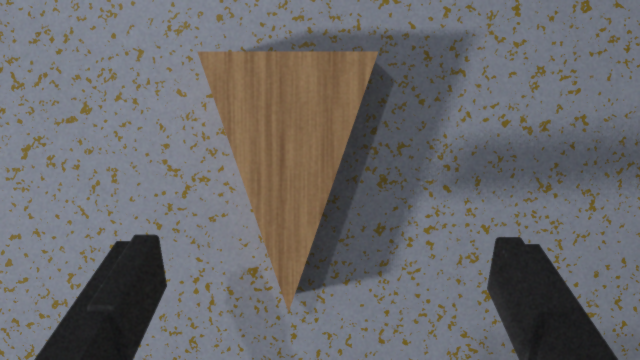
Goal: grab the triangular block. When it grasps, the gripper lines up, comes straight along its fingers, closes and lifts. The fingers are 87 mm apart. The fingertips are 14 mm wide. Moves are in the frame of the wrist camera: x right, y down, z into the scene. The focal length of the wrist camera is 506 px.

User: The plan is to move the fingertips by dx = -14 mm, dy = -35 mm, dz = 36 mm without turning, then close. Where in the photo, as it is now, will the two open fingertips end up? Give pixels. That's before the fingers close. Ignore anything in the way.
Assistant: (154, 141) and (411, 142)

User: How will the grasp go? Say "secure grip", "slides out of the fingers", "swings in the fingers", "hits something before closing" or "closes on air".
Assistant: secure grip

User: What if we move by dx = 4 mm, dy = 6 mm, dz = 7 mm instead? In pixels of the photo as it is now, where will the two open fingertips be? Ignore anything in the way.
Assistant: (185, 277) and (496, 280)

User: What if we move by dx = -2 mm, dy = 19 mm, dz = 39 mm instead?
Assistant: (193, 299) and (447, 301)

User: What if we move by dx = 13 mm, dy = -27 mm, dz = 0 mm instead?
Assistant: (211, 160) and (538, 161)

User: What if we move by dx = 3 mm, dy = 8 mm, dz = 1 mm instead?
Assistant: (174, 291) and (498, 294)

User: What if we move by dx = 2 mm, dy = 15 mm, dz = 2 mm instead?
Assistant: (174, 315) and (495, 318)

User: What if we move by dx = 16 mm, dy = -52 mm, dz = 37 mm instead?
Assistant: (243, 90) and (500, 91)
